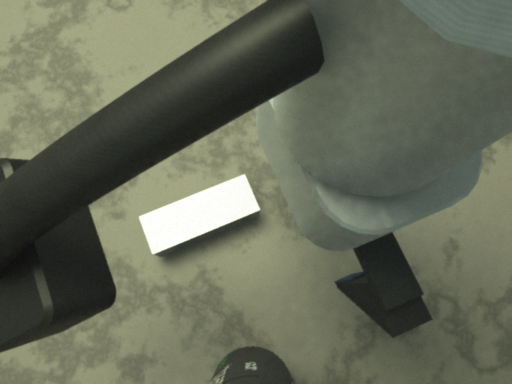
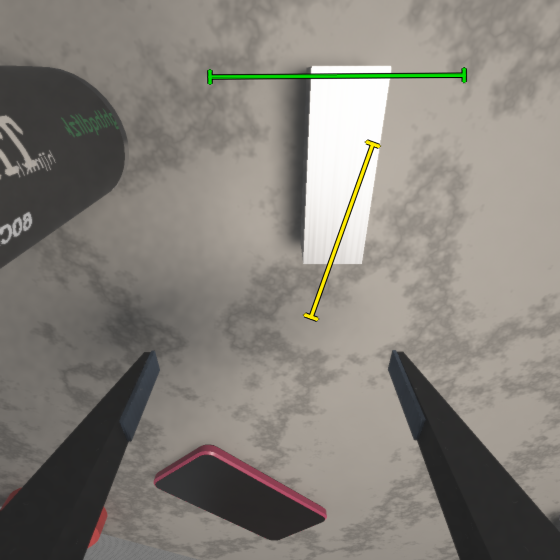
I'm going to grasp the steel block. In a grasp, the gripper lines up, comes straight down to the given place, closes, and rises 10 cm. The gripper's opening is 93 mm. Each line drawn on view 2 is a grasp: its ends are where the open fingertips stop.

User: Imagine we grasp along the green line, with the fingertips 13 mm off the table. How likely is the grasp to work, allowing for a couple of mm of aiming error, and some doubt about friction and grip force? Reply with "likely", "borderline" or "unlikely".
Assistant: likely
